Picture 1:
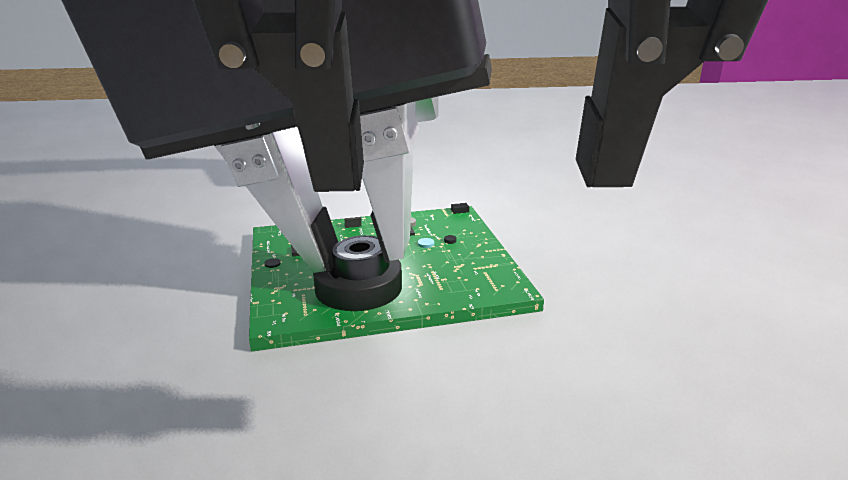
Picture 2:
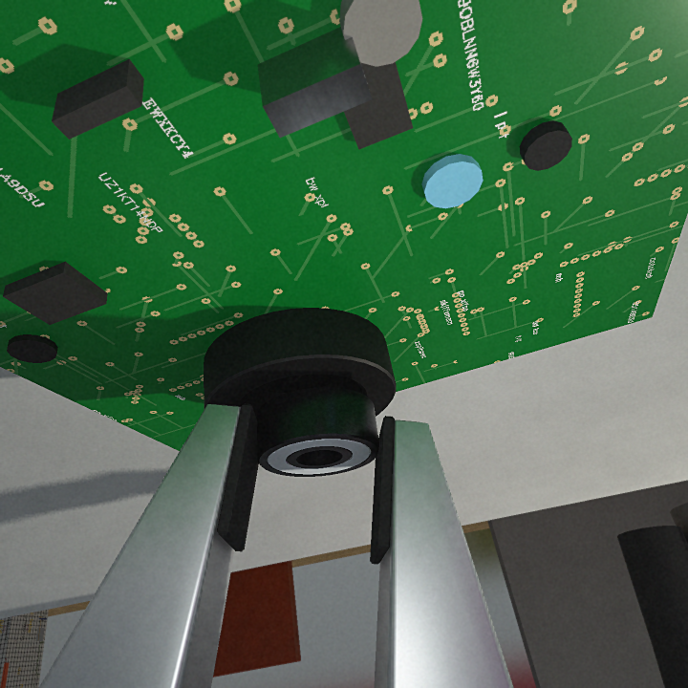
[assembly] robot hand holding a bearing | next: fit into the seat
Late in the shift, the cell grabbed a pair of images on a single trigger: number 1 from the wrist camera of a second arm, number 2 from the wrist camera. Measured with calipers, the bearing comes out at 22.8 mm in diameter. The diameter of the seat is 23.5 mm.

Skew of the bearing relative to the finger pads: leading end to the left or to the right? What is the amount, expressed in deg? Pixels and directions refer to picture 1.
left, 10 degrees
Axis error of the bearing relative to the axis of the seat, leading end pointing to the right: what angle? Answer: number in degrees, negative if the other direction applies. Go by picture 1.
3
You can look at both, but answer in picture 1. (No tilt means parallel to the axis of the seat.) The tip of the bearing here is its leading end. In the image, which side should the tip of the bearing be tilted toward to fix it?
Left
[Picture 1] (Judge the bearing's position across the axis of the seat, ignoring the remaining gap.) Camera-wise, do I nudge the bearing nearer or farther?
farther
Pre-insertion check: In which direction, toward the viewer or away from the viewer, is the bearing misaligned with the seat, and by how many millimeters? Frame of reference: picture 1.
Toward the viewer, 2.1 mm
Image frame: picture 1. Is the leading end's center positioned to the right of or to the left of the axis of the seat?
right
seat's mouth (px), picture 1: (357, 267)
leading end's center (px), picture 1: (362, 266)
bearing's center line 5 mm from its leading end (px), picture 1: (360, 255)
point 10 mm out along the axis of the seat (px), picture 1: (356, 245)
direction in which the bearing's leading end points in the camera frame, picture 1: [0.06, 0.90, 0.44]
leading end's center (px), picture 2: (316, 413)
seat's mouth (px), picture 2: (302, 406)
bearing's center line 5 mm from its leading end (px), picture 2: (318, 438)
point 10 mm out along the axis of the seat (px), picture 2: (309, 455)
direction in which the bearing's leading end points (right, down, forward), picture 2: [-0.10, -0.85, 0.52]
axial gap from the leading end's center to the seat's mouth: 1.2 mm
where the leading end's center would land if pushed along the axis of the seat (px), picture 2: (315, 408)
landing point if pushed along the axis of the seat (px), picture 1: (362, 269)
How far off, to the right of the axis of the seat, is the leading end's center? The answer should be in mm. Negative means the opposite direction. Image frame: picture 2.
2.3
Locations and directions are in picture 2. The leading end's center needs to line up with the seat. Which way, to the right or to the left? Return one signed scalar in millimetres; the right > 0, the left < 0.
-2.3
